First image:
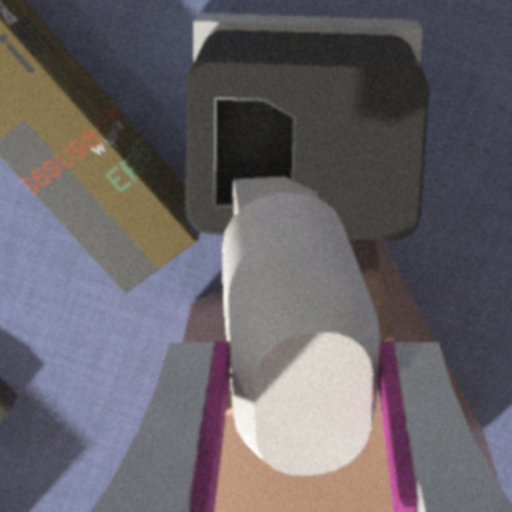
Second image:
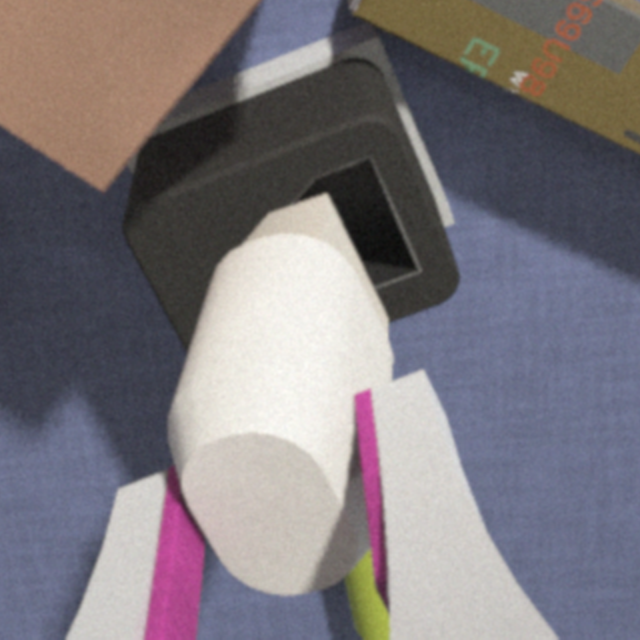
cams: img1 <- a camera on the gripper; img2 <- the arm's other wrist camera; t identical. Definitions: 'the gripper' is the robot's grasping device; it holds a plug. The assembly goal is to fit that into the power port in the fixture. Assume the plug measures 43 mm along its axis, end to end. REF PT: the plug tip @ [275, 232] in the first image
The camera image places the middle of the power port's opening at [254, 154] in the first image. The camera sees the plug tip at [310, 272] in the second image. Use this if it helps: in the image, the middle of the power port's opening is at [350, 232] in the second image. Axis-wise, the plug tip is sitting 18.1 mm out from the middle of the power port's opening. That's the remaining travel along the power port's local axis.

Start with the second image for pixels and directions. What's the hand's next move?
Swing the plug's rear end 8 degrees to the right, pivoting on its tip. Move the plug 6 mm to the right and 6 mm away from the viewer. Then push it straight in.
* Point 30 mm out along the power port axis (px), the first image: [243, 224]
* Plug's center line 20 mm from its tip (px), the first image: [290, 299]
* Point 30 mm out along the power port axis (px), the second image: [371, 354]
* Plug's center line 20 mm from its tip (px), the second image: [295, 367]
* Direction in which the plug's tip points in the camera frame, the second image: [0.12, -0.36, 0.93]
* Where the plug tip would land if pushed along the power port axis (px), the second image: [304, 206]
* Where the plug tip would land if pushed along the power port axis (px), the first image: [278, 189]

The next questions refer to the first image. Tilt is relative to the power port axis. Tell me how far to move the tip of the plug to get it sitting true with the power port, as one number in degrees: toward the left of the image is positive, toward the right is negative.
-8°
